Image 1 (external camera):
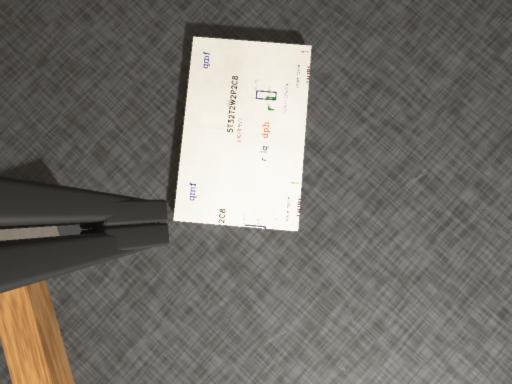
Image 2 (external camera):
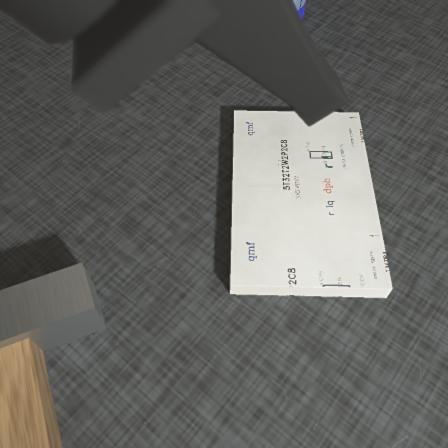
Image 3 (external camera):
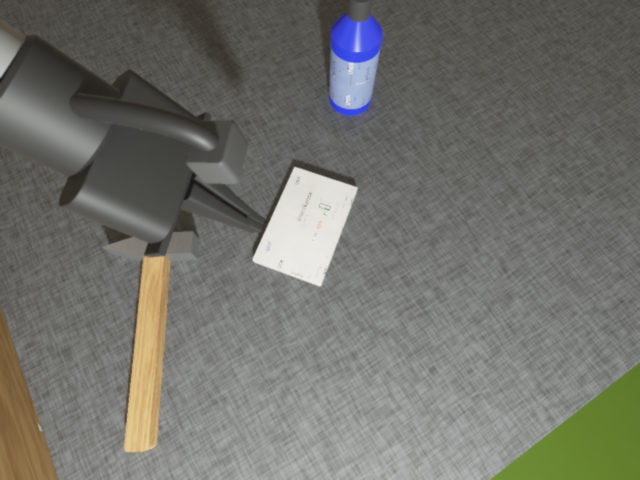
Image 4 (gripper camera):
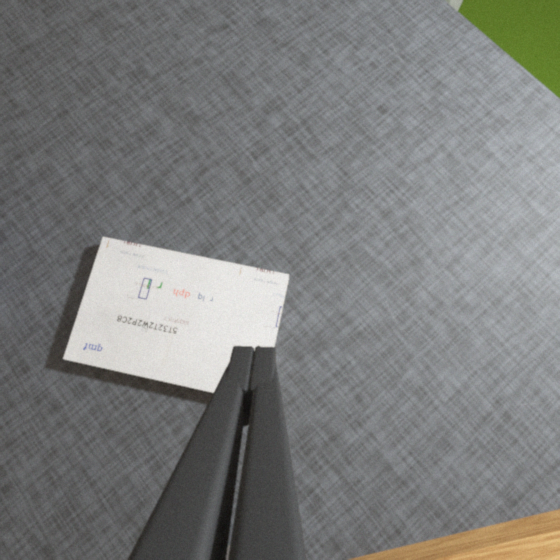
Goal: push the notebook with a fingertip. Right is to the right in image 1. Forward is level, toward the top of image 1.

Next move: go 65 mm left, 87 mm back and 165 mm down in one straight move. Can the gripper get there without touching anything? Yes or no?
No
